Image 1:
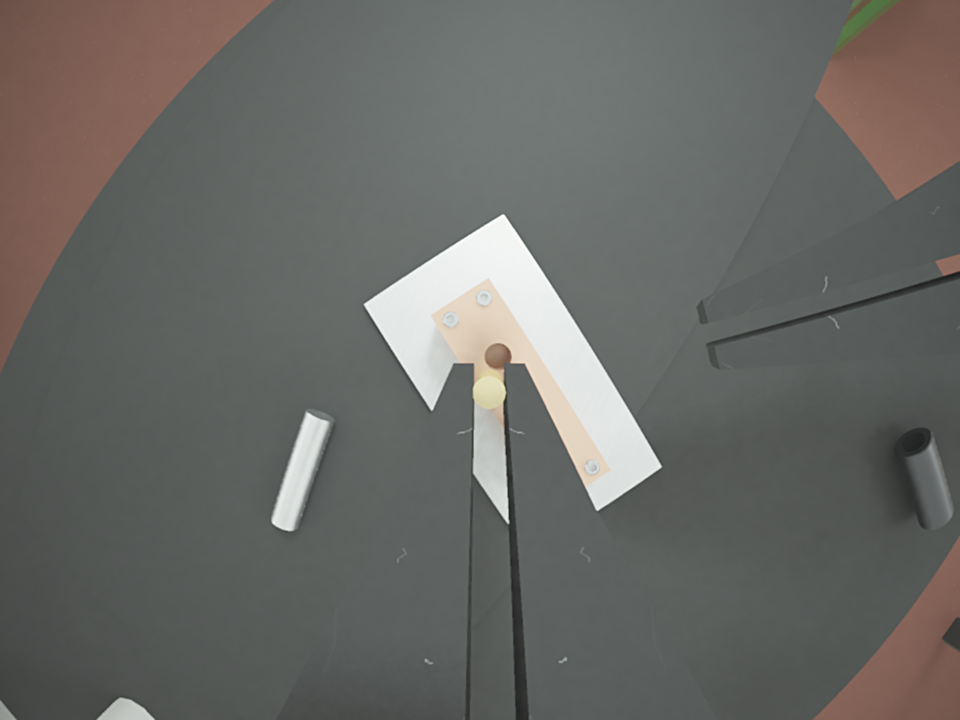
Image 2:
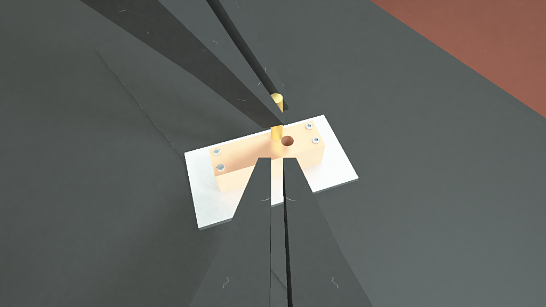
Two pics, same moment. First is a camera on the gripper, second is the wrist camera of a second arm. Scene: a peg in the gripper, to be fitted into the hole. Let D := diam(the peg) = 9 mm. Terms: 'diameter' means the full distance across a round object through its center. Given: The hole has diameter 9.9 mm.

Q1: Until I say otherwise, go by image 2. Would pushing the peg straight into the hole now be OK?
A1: No. Shift the peg 8.0 mm right and 5.1 mm toward the camera. Then guide it straight in.
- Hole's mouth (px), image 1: (498, 356)
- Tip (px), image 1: (489, 381)
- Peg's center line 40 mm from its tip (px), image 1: (489, 392)
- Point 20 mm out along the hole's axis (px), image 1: (500, 357)
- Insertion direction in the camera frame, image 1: [0.00, -0.02, 1.00]
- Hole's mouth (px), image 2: (287, 140)
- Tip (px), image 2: (276, 135)
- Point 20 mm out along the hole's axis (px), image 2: (287, 124)
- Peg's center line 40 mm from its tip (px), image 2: (275, 98)
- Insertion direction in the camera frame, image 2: [0.03, 0.55, 0.84]
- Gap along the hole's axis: 0.2 mm
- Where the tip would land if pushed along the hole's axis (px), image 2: (276, 135)
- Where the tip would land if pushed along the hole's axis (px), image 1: (489, 381)
